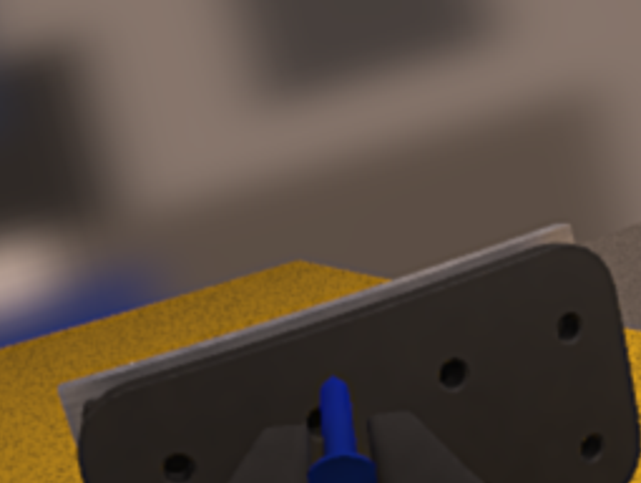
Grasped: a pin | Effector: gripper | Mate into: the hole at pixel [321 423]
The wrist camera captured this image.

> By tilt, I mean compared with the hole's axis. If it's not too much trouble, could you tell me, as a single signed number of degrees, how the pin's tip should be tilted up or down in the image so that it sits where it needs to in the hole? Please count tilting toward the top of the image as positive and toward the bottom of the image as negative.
-9°

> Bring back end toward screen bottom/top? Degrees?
Toward screen top, 9°

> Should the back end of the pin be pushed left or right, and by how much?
Right, 14°

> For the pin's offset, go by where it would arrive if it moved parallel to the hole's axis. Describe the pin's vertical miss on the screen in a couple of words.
Too far up

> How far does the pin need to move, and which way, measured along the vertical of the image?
11 mm toward the bottom
